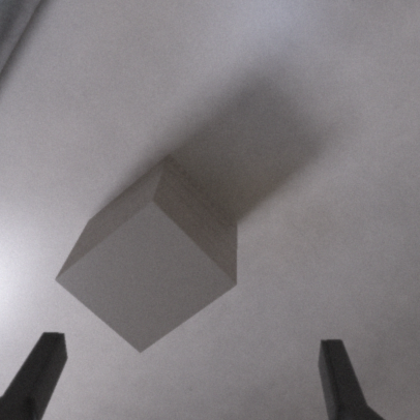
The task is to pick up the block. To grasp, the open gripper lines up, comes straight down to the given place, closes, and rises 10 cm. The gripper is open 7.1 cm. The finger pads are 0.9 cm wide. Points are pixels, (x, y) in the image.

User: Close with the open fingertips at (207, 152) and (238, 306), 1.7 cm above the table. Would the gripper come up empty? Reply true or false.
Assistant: true
